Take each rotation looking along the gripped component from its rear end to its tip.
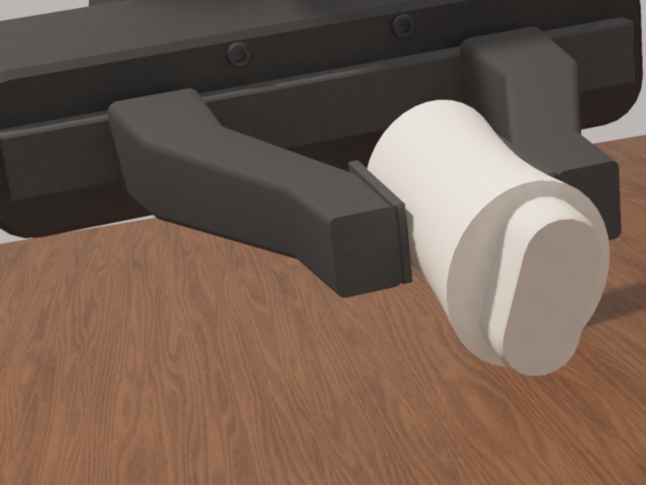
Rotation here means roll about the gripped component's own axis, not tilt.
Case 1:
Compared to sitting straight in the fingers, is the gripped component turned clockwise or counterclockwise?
counterclockwise

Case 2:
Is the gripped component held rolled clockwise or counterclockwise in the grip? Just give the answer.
counterclockwise
